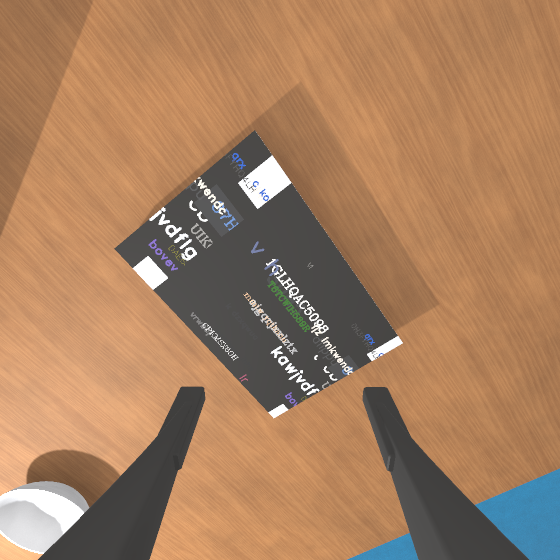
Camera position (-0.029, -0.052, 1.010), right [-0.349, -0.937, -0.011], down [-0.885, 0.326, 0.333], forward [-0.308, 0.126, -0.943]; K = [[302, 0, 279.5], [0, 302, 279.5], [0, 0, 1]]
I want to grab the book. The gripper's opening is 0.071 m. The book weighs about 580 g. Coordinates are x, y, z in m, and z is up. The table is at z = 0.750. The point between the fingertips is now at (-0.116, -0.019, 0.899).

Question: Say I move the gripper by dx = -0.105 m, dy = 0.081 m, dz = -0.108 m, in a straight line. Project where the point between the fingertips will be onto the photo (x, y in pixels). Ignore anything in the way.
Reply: (241, 424)

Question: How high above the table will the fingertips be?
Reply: 0.041 m

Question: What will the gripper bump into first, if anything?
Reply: Nothing

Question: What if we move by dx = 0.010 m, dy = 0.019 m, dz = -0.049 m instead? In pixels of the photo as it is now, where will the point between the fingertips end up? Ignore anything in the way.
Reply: (248, 333)

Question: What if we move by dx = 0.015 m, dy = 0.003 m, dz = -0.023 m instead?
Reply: (267, 341)

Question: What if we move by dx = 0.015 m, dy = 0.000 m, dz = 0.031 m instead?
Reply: (268, 420)
